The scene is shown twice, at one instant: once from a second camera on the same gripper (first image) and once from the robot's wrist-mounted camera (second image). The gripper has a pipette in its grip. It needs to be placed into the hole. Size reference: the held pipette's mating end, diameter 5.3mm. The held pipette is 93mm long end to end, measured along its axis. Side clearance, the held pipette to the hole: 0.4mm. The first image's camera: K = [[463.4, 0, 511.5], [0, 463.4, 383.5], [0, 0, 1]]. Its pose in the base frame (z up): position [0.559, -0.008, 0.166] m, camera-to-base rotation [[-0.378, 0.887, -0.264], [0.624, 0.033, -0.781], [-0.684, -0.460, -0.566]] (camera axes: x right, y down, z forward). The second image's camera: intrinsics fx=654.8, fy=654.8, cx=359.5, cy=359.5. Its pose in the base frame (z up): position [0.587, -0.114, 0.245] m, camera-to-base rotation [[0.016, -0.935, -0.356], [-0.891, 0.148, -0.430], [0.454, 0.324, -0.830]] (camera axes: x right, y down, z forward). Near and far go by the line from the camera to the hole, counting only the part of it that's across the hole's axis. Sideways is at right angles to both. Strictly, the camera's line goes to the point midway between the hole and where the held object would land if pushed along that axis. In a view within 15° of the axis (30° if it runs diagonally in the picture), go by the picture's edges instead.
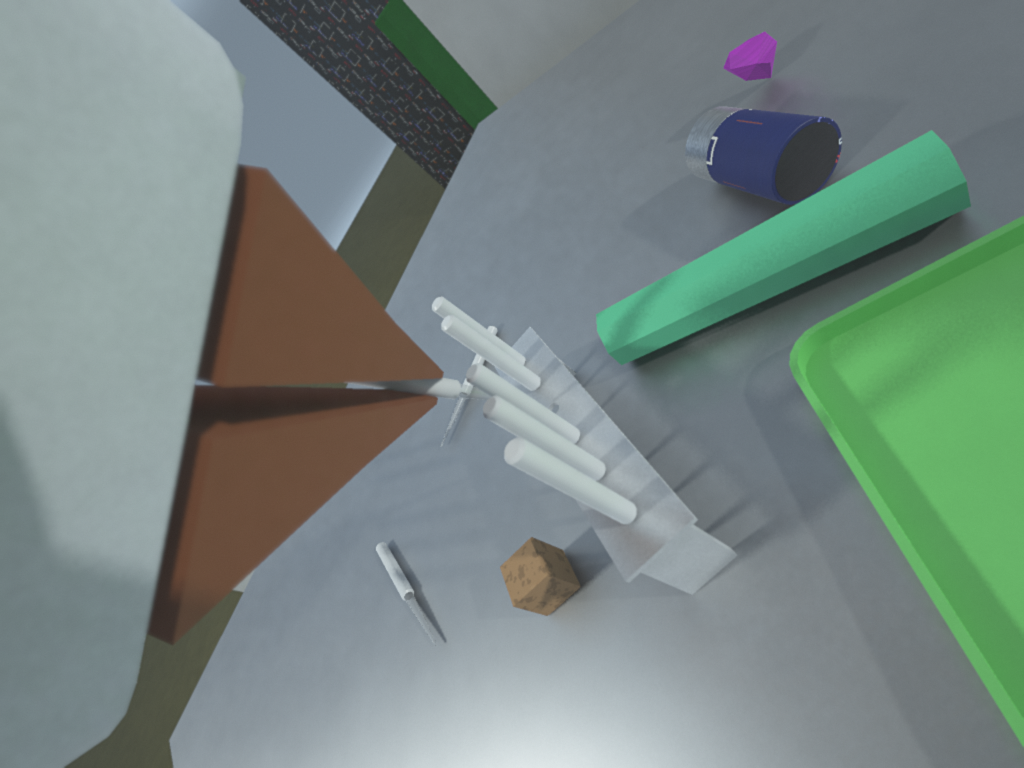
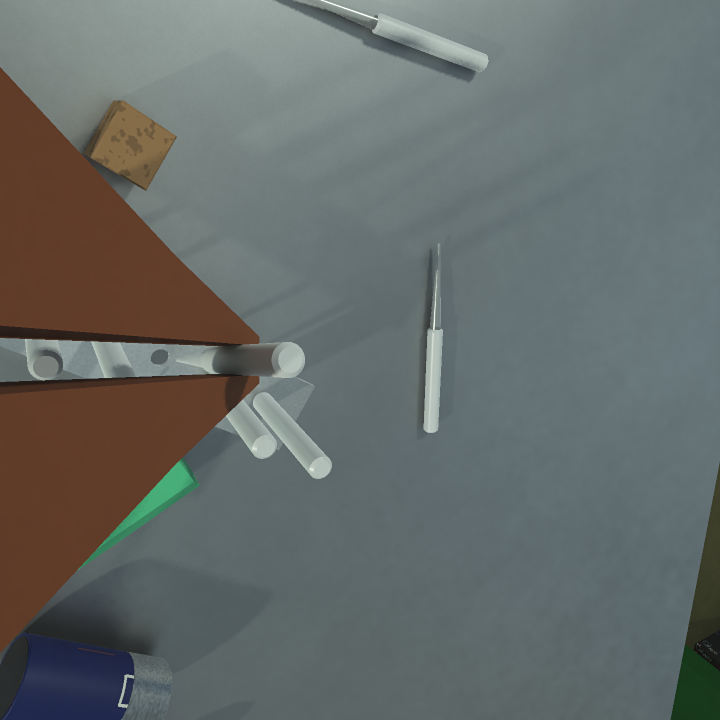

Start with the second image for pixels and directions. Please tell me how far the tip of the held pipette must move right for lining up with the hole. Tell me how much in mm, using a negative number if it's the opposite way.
-4.5
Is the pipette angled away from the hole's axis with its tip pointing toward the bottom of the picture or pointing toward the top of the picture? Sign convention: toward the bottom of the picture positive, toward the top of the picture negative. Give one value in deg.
18.5
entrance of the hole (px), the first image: (553, 409)
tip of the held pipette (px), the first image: (539, 404)
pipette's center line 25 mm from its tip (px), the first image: (489, 395)
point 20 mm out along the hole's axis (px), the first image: (521, 387)
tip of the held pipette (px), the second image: (177, 360)
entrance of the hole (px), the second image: (160, 358)
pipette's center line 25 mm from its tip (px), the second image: (198, 360)
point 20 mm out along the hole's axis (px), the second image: (173, 379)
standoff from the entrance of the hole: 4.3 mm
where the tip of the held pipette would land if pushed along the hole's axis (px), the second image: (174, 355)
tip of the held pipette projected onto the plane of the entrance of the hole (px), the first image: (546, 408)
